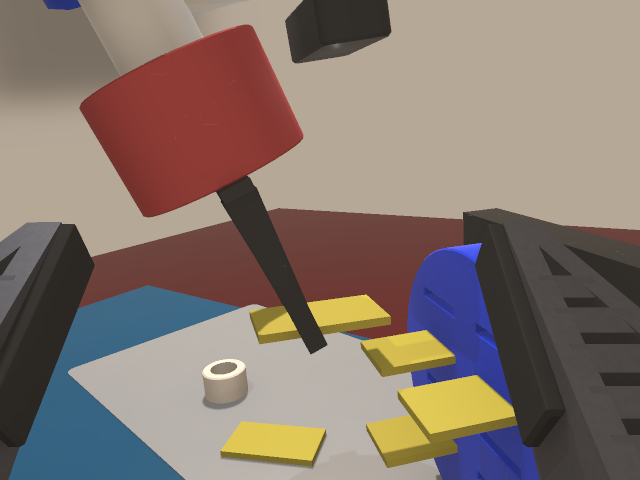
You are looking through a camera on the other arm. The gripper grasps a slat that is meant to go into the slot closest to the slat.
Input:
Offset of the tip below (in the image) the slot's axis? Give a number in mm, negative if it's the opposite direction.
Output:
-1.0
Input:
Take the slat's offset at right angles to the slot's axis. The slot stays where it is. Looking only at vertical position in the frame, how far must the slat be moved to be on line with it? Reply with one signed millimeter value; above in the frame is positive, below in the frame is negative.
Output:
-1.0 mm
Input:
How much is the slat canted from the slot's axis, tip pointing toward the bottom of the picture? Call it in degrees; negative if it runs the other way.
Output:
1
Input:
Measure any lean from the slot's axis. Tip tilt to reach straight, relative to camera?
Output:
2° toward the camera.
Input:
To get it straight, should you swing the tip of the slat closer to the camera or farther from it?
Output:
closer
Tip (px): [378, 308]
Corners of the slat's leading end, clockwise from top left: [366, 294], [391, 316], [391, 324], [366, 301]
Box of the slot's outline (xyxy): [423, 286, 453, 316]
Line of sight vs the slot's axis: 67°
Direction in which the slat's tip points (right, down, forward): [0.97, -0.10, 0.23]
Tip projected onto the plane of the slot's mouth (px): [436, 299]
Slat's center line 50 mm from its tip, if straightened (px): [288, 322]
